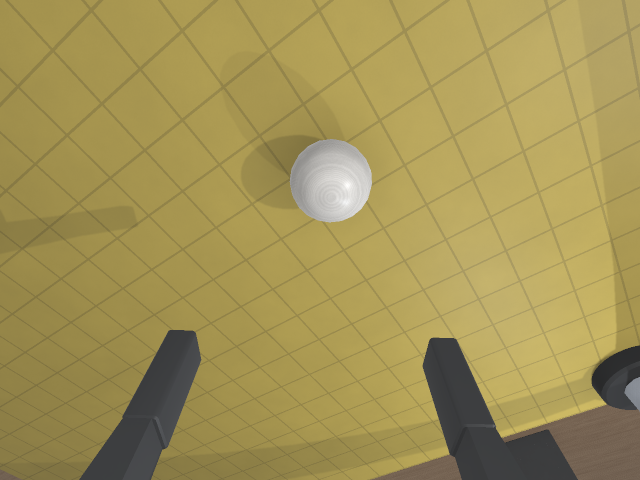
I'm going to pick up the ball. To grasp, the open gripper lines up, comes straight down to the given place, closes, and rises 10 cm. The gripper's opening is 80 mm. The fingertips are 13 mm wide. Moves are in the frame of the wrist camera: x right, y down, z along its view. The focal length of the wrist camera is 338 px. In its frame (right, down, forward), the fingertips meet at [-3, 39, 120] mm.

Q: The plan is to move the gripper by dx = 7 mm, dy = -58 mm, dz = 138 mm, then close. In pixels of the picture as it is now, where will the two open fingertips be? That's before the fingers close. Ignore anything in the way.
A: [273, 212] and [378, 215]

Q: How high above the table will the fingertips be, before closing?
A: 33 mm

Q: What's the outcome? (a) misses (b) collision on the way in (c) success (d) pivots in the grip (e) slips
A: e
